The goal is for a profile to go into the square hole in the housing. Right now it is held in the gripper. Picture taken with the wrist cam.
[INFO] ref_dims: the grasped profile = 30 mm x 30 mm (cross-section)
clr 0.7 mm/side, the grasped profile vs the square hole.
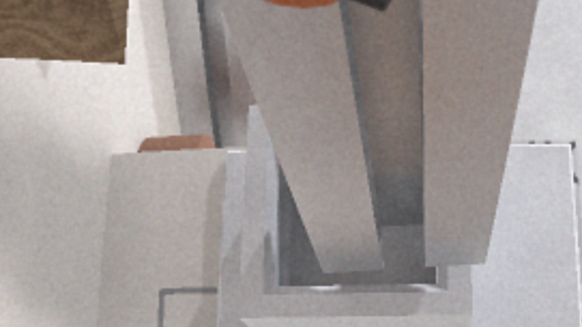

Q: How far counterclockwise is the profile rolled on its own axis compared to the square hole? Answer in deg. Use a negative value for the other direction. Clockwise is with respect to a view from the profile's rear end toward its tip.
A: 3
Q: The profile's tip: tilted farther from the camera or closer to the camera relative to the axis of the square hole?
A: Closer
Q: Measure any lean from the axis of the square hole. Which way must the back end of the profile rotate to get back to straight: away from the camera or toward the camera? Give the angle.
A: Toward the camera, 3°
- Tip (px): (400,193)
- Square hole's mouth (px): (355,204)
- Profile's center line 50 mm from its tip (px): (388,51)
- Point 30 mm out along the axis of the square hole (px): (339,143)
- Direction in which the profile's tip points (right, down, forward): [0.00, 0.26, 0.96]
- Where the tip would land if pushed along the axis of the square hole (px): (400,198)
